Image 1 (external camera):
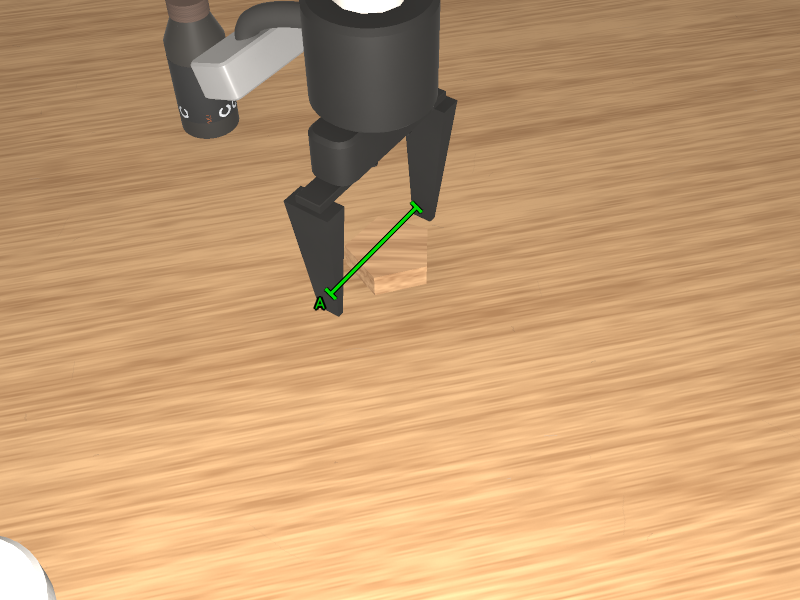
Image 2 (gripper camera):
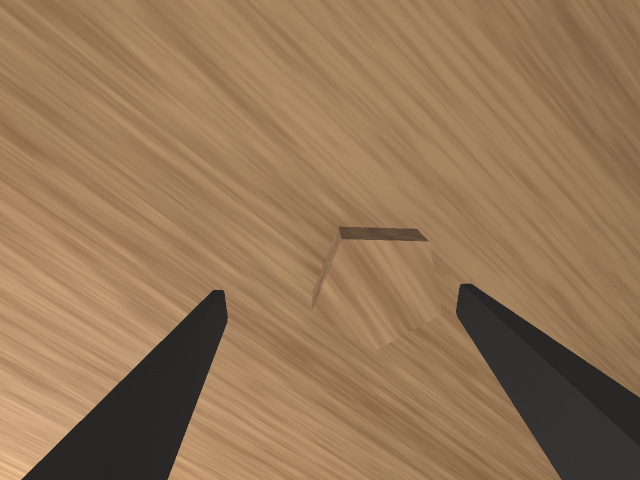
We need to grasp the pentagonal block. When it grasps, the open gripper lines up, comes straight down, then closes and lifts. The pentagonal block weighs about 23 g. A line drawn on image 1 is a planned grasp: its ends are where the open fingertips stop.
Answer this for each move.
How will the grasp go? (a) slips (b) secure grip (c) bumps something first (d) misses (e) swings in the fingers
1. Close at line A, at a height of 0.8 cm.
b
